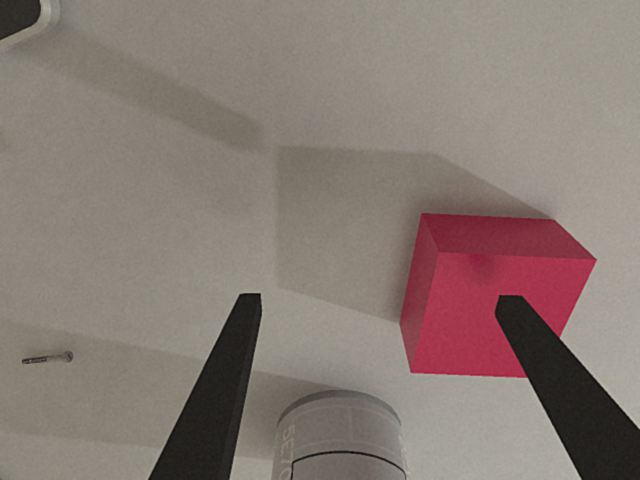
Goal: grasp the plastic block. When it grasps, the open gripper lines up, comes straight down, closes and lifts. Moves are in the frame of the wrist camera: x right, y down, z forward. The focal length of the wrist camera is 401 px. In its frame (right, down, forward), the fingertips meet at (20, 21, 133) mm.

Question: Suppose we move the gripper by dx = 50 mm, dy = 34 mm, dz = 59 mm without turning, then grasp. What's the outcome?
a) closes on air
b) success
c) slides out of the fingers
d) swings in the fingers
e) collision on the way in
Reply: a

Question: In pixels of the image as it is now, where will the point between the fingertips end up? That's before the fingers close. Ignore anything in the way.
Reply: (464, 353)

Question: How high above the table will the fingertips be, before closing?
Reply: 10 mm

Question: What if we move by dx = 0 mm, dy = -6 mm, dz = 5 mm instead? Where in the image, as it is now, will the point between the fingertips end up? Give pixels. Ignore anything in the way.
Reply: (376, 283)

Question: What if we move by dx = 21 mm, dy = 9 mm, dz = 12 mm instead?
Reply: (430, 321)
